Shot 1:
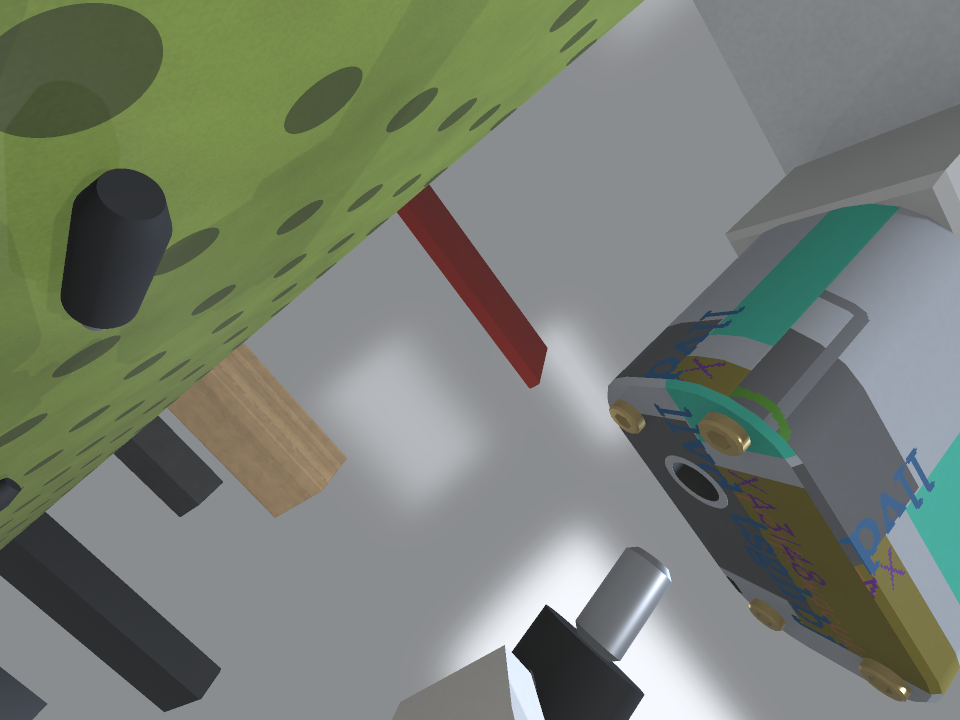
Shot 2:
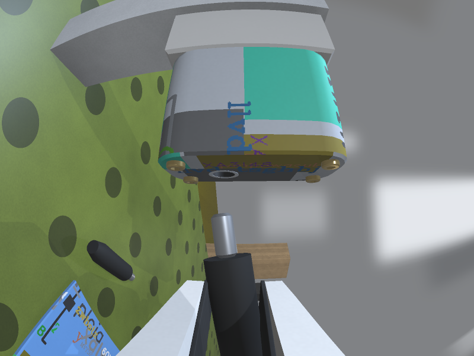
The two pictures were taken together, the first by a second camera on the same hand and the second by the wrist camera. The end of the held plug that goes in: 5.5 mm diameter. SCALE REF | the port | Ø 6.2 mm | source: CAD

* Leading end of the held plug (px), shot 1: (652, 558)
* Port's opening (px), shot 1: (695, 481)
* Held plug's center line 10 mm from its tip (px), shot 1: (598, 638)
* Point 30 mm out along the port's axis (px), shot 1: (518, 683)
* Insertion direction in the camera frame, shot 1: [0.73, -0.63, 0.26]
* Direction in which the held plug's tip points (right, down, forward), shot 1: [0.64, -0.74, 0.22]
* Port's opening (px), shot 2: (223, 174)
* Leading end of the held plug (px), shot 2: (221, 213)
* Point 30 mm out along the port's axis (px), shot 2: (223, 284)
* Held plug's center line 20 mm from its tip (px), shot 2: (232, 290)
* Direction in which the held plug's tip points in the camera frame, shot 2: [-0.14, -0.96, 0.23]
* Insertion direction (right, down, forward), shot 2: [0.00, -0.97, 0.23]
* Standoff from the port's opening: 11 mm
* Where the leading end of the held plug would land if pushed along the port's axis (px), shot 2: (221, 171)
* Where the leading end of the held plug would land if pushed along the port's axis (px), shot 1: (714, 486)
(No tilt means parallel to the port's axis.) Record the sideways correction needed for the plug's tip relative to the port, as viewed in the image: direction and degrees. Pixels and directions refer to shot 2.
Right, 8°
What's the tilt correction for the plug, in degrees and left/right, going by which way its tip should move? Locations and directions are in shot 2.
8° right
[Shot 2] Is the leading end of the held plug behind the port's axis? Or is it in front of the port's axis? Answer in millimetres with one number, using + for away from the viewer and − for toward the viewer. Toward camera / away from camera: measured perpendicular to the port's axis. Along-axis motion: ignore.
-3
